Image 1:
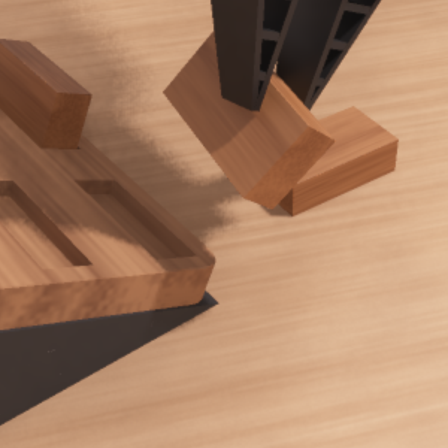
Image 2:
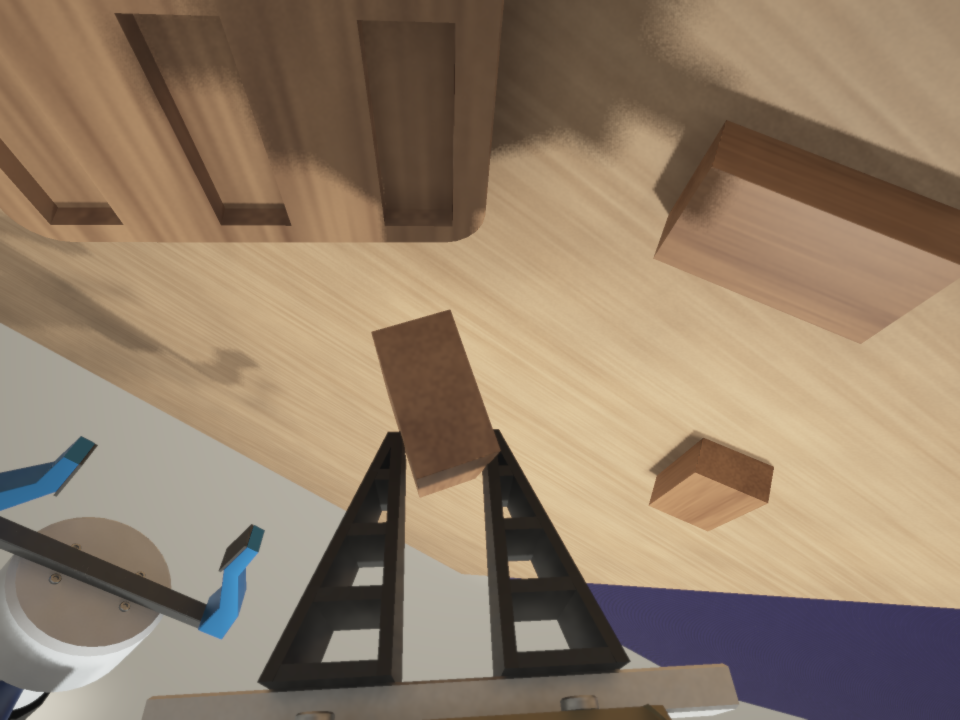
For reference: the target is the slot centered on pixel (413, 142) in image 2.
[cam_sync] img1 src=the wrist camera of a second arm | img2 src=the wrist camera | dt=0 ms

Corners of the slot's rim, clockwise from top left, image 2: (356, 20), (455, 22), (452, 226), (384, 226)
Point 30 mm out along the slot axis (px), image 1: (162, 130)
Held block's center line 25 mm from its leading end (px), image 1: (275, 82)
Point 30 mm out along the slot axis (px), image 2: (411, 259)

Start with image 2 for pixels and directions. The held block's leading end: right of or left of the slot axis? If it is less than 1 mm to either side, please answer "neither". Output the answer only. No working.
neither
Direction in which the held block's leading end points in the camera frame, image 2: [-0.33, -0.91, 0.25]

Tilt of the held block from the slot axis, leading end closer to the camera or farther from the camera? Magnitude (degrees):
Closer, 11°

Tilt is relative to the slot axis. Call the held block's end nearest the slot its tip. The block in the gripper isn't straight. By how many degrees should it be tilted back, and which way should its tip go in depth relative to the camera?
11°, tip away from the camera

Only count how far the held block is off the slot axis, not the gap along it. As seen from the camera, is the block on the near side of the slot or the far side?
far

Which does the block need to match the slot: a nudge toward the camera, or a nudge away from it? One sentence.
It needs a nudge toward the camera.
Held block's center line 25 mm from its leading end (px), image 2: (451, 476)
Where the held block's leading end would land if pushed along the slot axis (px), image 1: (176, 259)
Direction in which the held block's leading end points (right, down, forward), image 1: [-0.65, 0.70, 0.30]
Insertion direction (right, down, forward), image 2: [-0.05, -0.87, 0.49]
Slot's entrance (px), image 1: (133, 216)
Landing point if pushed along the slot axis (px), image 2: (415, 228)
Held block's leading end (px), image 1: (216, 149)
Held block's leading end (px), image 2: (413, 360)
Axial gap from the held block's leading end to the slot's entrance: 36.3 mm

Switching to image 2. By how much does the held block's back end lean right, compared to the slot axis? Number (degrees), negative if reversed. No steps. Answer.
18

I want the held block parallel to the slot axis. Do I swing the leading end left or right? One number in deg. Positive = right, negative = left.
18
